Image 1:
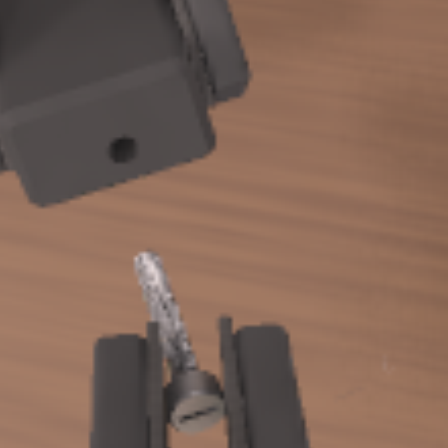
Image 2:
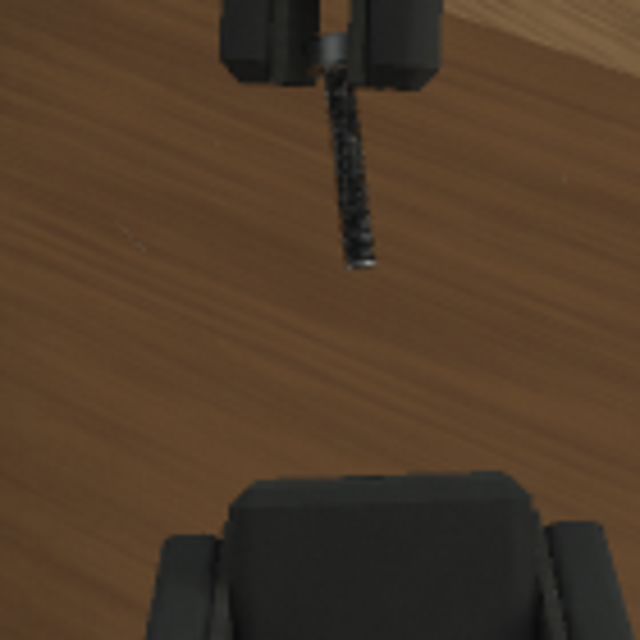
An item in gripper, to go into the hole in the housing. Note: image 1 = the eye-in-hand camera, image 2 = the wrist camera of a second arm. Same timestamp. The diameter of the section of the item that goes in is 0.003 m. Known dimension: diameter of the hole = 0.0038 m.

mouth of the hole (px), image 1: (123,150)
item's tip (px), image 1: (147,260)
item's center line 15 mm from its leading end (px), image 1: (182,366)
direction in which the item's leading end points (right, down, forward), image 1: [-0.21, -0.49, 0.85]
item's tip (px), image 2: (361,268)
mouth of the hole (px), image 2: (366,478)
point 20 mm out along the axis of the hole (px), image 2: (356,241)
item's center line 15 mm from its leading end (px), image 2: (342,102)
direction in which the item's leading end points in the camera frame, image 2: [0.11, 0.96, -0.24]
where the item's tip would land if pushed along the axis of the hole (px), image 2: (369,477)
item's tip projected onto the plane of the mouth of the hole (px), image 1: (124,159)
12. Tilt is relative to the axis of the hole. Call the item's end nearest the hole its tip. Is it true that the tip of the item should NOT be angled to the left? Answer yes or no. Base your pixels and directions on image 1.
yes
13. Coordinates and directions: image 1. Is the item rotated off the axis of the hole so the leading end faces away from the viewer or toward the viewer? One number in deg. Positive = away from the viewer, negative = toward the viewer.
-2
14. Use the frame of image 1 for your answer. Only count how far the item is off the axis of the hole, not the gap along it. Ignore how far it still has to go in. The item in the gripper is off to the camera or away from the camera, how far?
Away from the camera, 1.3 mm.
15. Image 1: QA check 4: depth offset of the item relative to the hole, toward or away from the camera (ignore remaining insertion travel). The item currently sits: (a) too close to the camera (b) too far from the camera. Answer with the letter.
b
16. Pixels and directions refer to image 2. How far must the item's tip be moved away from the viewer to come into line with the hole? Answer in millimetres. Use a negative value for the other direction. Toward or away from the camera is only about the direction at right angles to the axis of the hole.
-1.3
